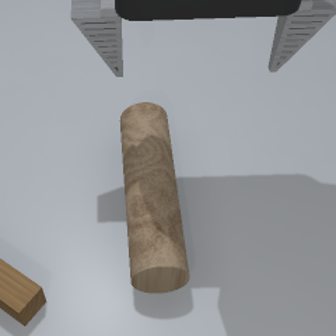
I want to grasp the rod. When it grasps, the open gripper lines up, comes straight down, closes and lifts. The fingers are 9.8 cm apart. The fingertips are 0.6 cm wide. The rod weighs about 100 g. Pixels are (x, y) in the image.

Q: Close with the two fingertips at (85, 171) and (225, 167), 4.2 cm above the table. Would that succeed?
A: No.
